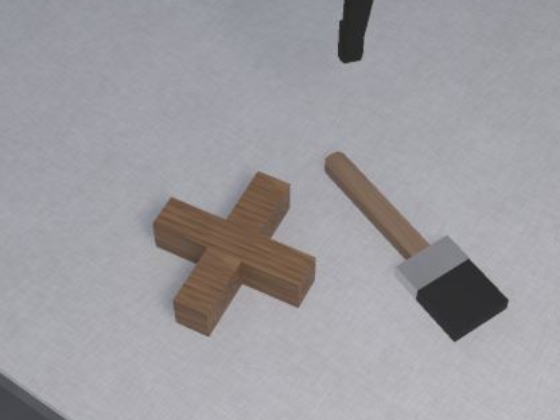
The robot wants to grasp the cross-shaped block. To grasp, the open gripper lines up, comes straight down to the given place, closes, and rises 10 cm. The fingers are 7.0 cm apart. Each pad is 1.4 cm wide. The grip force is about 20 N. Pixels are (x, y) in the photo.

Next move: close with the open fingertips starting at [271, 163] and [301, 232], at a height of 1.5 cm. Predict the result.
It slips out as the fingers close.
